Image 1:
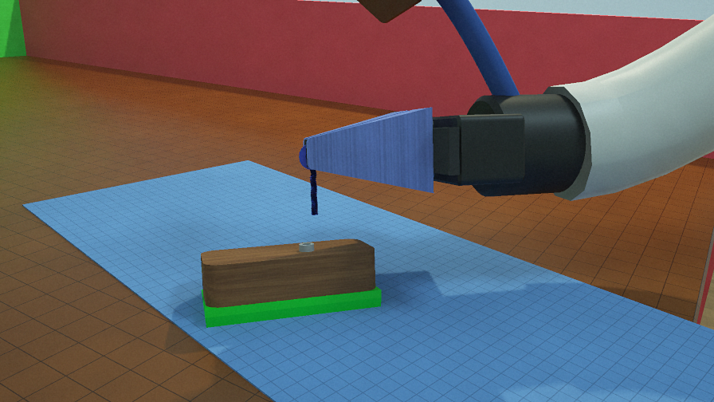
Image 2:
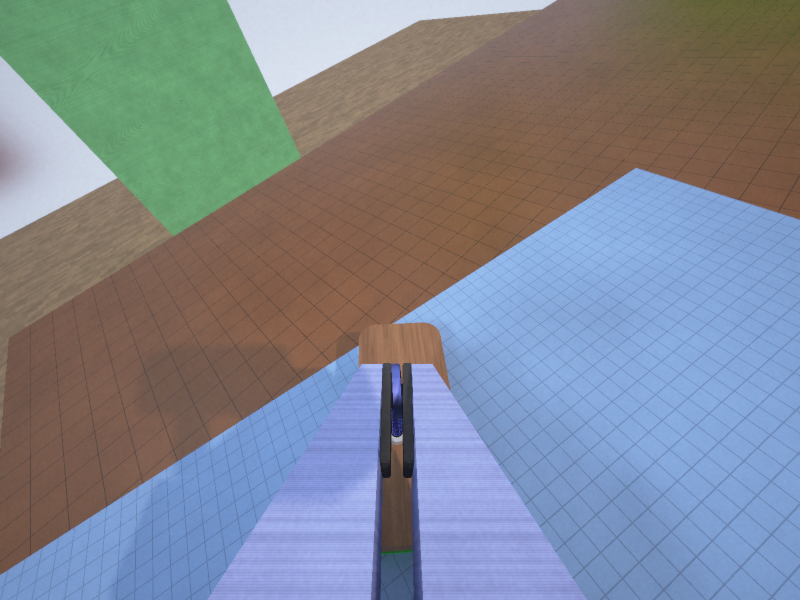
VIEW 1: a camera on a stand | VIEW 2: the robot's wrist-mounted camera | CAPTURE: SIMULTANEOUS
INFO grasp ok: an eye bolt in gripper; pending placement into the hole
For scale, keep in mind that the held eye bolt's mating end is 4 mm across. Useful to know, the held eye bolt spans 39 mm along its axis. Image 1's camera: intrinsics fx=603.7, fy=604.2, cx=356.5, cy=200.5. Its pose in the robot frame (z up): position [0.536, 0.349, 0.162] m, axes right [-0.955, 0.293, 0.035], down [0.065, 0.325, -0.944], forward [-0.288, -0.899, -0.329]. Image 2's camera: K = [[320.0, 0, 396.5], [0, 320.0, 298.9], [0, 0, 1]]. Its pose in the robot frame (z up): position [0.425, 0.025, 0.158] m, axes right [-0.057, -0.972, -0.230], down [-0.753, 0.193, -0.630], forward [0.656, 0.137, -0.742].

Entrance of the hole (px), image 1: (306, 244)
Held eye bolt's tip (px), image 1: (314, 214)
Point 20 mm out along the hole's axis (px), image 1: (304, 207)
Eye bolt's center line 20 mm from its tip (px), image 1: (313, 178)
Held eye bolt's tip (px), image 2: (396, 430)
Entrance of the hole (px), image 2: (396, 431)
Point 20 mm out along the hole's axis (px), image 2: (396, 411)
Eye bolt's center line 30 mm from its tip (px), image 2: (396, 393)
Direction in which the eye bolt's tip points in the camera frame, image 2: [0.00, 0.66, 0.76]
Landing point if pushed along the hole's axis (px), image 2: (396, 444)
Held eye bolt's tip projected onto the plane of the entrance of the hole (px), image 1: (315, 243)
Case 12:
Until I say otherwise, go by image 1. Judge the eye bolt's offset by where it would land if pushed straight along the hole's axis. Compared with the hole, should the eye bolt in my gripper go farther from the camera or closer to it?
It should go closer to the camera.
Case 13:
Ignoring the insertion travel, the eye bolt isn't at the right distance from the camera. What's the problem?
It's too far from the camera.
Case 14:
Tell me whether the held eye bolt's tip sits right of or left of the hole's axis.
Right
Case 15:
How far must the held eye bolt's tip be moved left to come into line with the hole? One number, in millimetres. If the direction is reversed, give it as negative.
5.2
